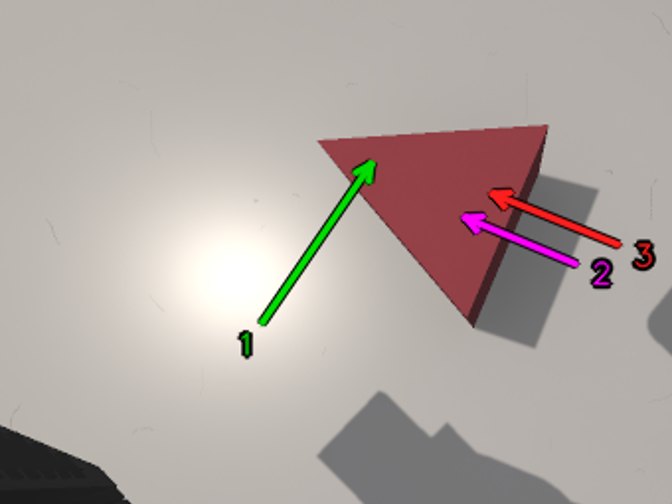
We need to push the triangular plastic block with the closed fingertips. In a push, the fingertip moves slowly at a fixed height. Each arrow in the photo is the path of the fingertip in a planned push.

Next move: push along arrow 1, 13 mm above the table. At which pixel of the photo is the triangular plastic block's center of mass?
(450, 212)

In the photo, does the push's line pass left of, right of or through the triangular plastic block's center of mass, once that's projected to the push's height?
Left of it

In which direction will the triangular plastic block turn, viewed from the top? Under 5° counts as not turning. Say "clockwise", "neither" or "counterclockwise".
clockwise
